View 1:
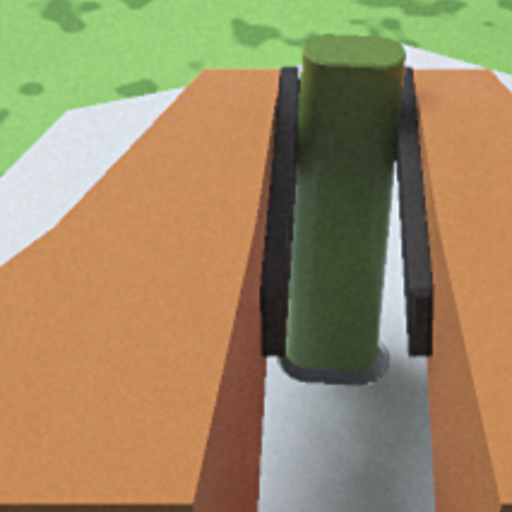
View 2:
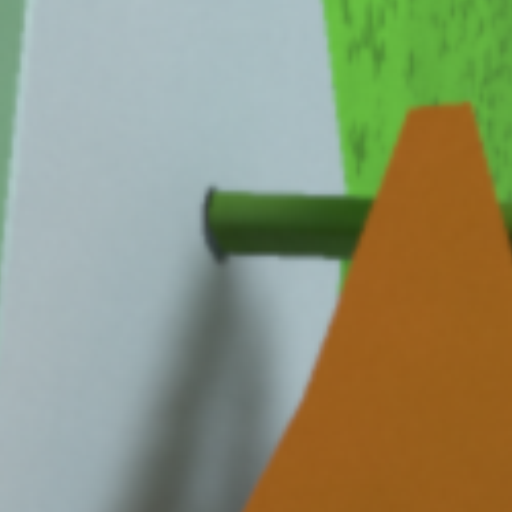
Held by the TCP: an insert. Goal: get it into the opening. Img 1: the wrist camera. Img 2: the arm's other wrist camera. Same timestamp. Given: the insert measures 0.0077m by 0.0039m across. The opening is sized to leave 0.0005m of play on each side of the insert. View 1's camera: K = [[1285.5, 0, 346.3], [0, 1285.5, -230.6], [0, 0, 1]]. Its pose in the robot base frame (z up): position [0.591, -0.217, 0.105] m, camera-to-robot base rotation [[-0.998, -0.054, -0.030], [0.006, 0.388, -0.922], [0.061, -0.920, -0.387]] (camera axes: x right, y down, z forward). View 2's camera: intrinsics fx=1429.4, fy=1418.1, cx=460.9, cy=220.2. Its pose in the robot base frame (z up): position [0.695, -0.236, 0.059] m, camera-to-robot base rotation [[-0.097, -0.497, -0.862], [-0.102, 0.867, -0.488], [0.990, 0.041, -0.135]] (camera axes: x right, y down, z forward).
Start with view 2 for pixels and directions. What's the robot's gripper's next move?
It's lined up and straight, so guide it straight in.
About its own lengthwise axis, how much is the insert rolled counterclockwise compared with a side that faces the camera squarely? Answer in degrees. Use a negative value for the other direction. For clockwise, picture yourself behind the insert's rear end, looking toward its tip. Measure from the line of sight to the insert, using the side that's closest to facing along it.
-29
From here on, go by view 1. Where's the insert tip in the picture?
(331, 351)
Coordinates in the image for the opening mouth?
(333, 356)
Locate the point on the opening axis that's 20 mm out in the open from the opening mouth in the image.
(348, 161)
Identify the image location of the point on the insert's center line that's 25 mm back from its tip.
(350, 103)
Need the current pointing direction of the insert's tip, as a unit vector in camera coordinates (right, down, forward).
[-0.06, 0.92, 0.39]
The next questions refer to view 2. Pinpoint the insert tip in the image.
(219, 223)
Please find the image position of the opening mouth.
(217, 226)
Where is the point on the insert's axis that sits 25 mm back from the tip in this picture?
(498, 234)
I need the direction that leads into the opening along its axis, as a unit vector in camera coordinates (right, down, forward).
[-0.99, -0.04, 0.13]
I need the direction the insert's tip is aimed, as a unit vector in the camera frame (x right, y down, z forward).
[-0.99, -0.04, 0.13]
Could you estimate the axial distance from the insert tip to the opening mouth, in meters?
0.0002 m
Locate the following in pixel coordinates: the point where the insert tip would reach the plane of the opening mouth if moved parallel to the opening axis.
(217, 222)
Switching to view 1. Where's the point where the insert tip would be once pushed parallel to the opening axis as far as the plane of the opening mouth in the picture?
(331, 353)
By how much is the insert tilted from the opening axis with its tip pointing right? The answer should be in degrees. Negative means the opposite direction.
0
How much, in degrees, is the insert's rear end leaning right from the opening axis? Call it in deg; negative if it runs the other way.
0
